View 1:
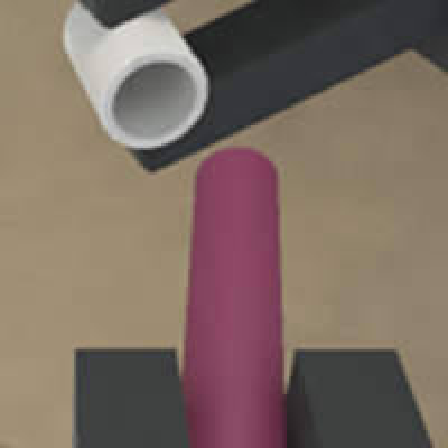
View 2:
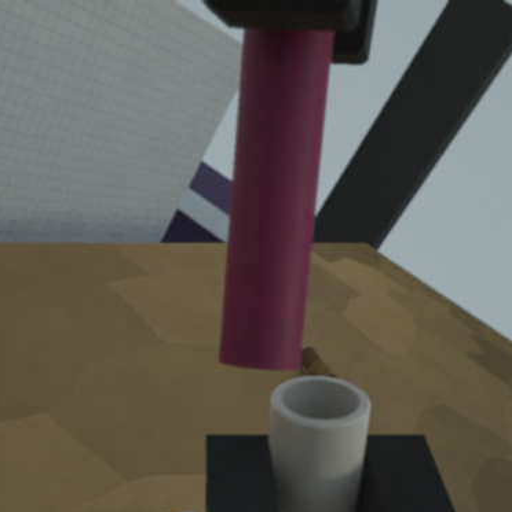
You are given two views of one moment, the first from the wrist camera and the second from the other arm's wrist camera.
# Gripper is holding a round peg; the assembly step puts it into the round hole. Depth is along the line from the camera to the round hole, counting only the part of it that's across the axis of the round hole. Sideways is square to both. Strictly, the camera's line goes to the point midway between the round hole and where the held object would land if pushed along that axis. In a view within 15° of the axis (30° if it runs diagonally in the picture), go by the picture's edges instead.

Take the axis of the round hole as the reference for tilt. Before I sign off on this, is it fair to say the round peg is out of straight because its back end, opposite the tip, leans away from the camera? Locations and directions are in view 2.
Yes

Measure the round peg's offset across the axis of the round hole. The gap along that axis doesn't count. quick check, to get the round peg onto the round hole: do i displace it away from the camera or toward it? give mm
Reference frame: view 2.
away from the camera, 9 mm

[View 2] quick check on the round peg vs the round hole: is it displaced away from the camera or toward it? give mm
toward the camera, 9 mm

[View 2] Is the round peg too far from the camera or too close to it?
Too close to the camera, by 9 mm.

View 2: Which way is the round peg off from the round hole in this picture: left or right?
left

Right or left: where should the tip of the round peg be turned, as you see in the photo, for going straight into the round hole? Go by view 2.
right
